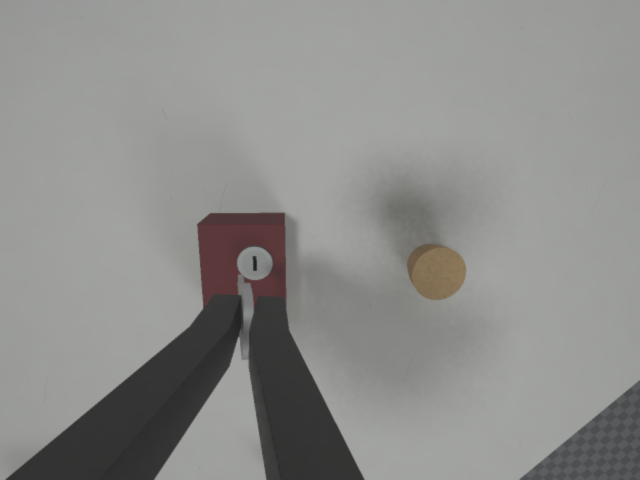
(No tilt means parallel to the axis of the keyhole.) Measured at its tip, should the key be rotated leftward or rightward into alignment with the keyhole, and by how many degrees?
Rightward, 9°
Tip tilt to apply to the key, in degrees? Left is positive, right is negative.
-9°
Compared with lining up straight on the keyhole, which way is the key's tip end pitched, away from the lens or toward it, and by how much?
Away from the lens, 5°
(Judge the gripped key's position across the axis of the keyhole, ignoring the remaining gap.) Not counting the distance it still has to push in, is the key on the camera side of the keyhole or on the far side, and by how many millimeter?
On the camera side, 3.8 mm.
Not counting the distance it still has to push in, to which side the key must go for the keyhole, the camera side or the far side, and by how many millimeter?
To the far side, 3.8 mm.
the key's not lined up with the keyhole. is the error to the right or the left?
to the left
